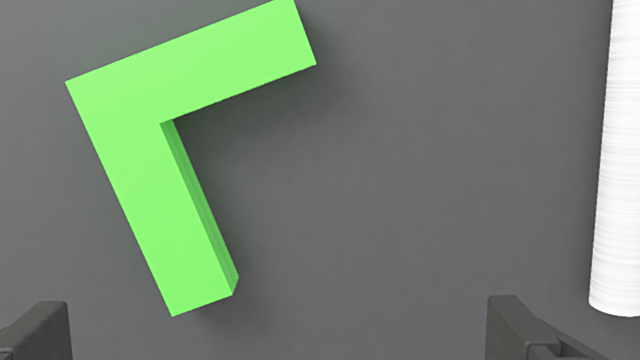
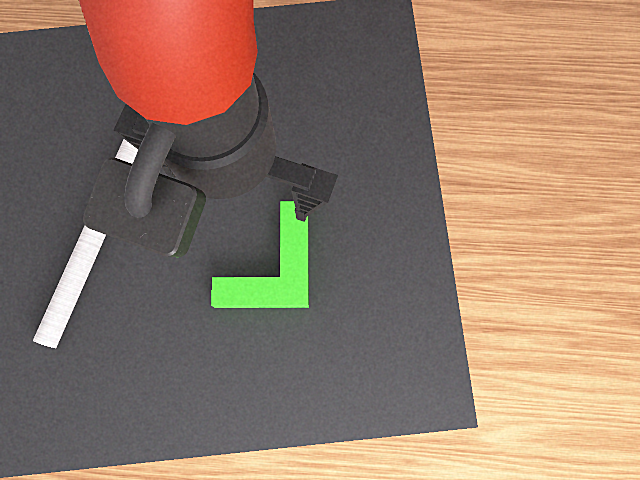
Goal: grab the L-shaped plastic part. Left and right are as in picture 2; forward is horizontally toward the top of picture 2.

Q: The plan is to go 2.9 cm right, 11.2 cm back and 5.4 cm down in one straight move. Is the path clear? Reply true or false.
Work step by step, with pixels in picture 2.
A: Path of the gripper's tip: (239, 186) to (279, 332)
Height above the table: 9.0 cm to 3.6 cm
Nothing is in the way.
Answer: true
